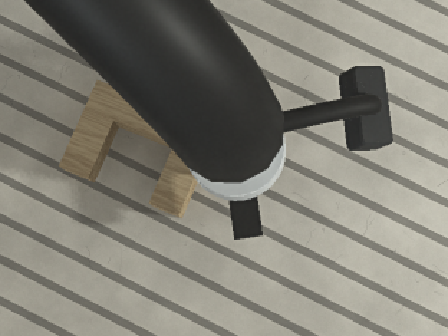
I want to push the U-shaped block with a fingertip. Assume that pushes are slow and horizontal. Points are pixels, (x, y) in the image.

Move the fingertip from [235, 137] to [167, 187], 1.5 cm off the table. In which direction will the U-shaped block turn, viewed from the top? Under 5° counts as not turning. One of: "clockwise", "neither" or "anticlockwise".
clockwise
